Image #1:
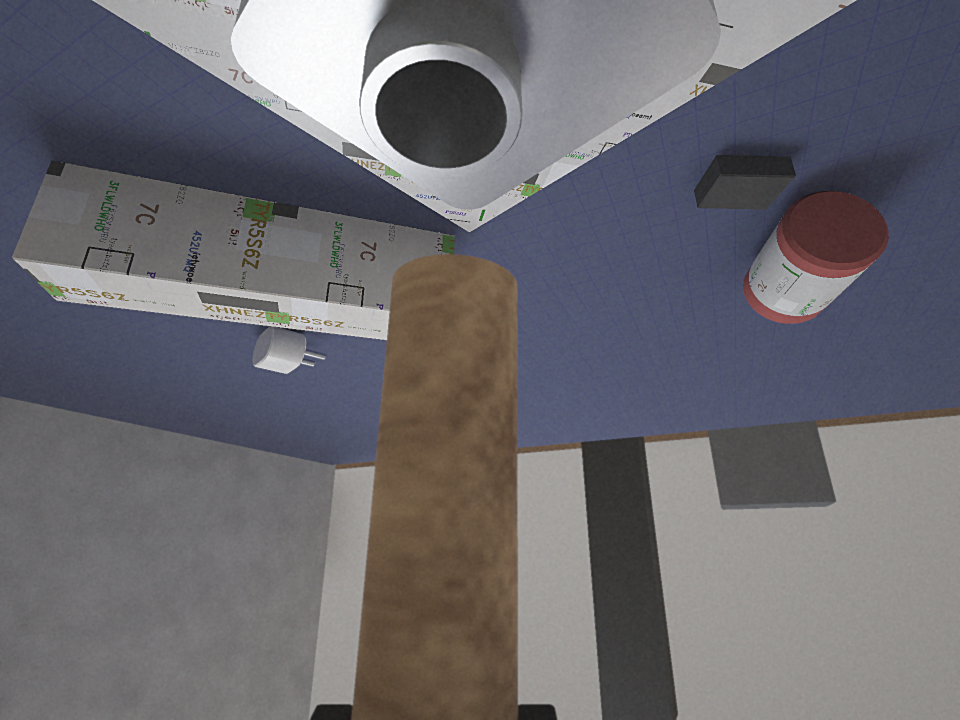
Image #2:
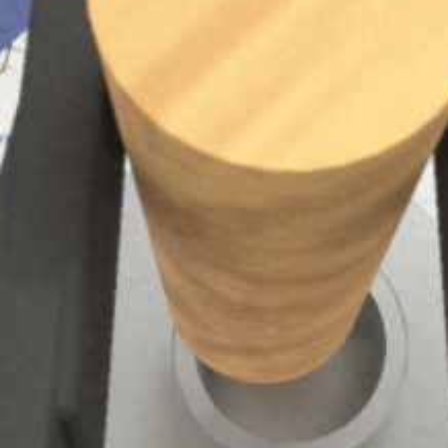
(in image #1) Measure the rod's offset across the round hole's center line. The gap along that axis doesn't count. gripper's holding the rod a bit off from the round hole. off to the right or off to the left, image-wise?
to the right
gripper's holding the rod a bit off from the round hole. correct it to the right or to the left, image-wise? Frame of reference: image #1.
to the left
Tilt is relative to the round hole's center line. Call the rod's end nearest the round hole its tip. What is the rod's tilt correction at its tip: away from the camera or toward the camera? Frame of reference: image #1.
The tip needs 2° away from the camera.
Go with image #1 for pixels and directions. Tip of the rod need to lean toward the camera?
No
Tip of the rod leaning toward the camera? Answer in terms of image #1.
Yes
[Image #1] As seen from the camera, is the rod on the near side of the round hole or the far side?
far
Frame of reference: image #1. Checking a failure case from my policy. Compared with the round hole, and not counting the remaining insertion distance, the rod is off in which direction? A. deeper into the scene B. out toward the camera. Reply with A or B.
A
